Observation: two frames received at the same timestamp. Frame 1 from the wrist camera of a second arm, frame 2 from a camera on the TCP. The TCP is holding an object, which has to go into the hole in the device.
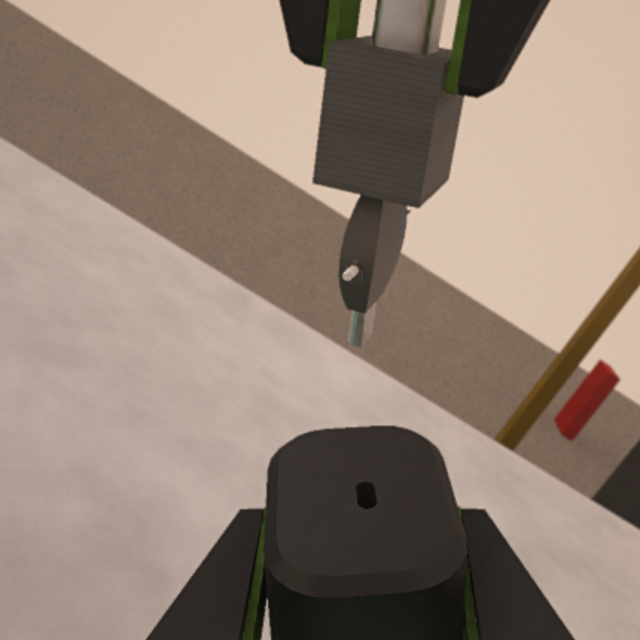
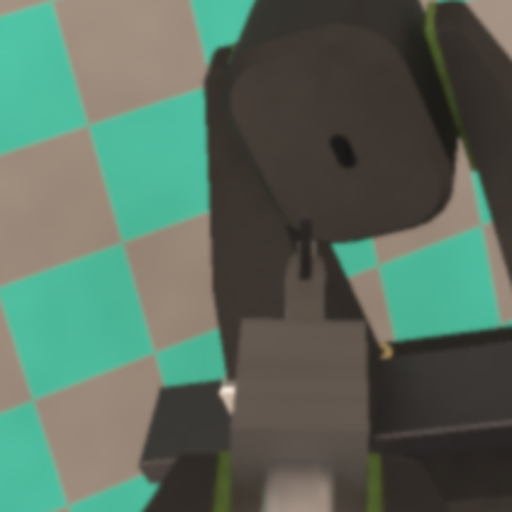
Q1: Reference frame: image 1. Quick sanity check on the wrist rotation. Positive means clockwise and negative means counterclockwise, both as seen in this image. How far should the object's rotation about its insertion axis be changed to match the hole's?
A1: -24°
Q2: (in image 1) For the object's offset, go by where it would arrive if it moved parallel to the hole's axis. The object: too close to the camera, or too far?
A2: Too far
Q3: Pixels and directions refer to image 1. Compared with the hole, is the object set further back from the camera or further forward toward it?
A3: Further back
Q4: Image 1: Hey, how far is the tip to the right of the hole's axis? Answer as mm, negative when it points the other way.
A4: -0.5
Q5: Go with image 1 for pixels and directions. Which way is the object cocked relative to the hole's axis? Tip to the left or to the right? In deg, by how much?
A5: left, 9 deg
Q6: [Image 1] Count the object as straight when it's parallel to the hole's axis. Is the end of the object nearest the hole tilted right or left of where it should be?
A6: left
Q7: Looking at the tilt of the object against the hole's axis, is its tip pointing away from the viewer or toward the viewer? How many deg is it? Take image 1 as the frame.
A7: toward, 1 deg
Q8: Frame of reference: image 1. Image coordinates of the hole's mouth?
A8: (366, 494)
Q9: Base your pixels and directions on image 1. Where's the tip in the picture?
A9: (359, 338)
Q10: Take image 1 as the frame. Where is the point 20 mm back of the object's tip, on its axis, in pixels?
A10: (384, 181)
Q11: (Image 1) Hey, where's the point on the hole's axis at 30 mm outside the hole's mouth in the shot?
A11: (363, 287)
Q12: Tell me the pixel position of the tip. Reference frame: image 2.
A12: (307, 253)
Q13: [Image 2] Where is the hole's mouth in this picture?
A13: (343, 151)
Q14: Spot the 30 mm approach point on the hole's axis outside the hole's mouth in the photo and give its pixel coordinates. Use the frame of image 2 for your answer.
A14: (305, 310)
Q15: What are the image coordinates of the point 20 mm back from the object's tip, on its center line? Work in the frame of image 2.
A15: (302, 374)
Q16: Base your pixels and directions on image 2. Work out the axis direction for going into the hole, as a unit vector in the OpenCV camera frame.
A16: [0.15, -0.51, 0.85]
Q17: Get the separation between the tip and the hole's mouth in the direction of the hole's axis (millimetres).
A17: 22.3 mm
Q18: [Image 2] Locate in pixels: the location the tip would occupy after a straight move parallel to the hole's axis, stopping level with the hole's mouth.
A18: (335, 141)
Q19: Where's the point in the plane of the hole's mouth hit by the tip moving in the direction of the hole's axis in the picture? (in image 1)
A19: (362, 486)
